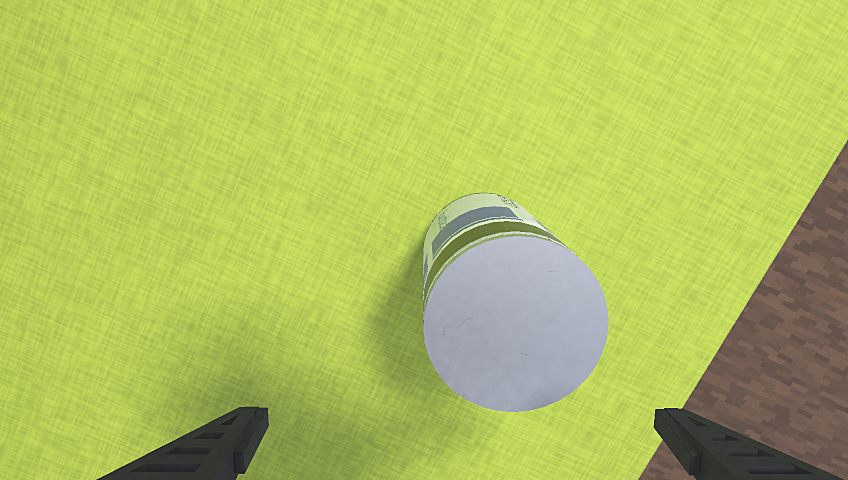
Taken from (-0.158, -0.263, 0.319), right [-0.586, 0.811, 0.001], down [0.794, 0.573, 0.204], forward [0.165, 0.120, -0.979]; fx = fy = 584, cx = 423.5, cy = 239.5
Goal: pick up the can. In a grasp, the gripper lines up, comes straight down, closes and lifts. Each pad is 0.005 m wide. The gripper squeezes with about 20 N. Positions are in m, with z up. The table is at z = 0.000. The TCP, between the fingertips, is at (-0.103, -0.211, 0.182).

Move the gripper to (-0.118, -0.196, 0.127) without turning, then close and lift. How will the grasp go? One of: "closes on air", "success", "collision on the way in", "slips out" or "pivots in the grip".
closes on air

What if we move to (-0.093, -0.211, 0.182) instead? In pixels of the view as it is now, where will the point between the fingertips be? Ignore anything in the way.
(438, 445)

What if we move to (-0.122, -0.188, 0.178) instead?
(575, 406)

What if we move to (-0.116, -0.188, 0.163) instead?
(549, 395)

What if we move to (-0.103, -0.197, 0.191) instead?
(511, 467)

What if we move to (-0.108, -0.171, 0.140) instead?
(560, 409)

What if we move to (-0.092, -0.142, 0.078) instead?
(555, 402)
